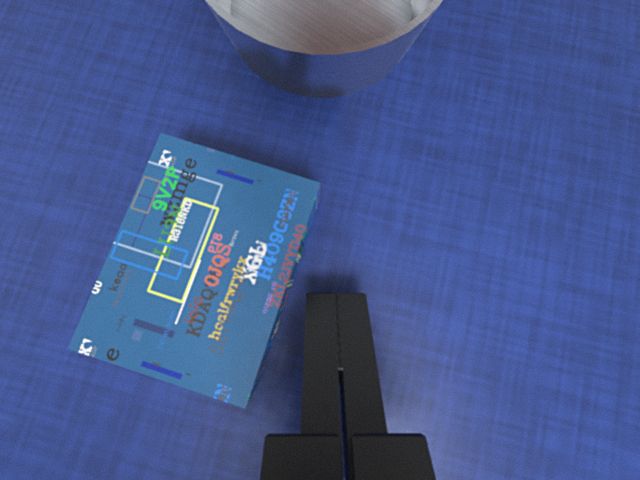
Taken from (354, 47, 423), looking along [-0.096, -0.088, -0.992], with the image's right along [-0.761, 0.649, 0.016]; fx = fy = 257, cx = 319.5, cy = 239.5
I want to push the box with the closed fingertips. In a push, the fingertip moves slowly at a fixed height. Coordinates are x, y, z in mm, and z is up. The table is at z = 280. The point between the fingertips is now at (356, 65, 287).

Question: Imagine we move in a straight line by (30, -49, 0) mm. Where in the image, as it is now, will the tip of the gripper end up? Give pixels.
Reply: (229, 266)

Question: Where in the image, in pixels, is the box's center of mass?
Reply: (213, 262)

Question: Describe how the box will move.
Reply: It slides along with almost no turn.

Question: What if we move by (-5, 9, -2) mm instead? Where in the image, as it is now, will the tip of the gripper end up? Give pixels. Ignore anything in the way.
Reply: (353, 307)
